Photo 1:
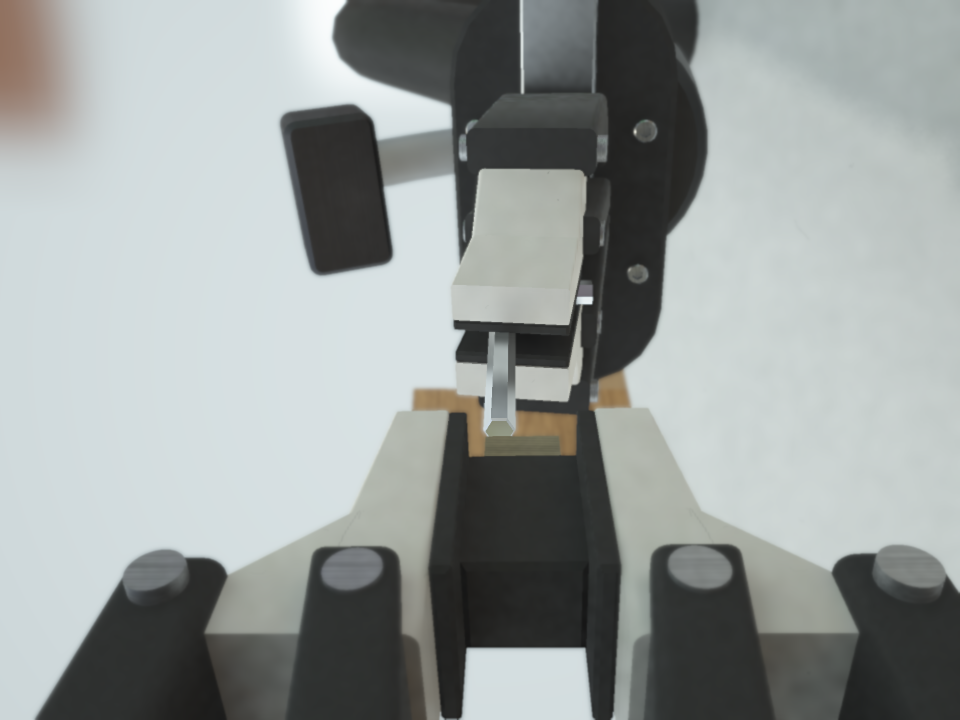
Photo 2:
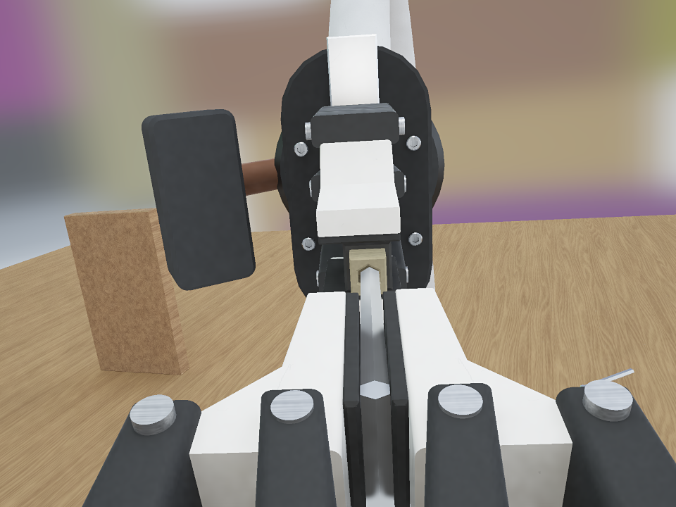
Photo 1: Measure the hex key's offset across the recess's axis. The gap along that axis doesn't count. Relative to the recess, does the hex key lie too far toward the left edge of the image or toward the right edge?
It lies too far toward the left edge.
